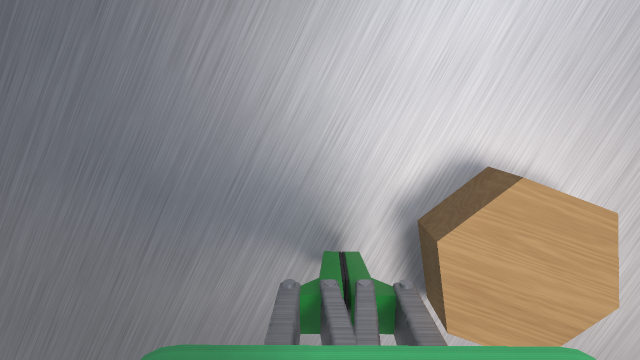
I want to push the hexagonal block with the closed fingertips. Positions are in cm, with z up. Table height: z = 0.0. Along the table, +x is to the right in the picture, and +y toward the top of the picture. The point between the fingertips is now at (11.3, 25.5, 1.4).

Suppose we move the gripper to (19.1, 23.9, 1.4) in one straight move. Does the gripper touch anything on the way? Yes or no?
Yes
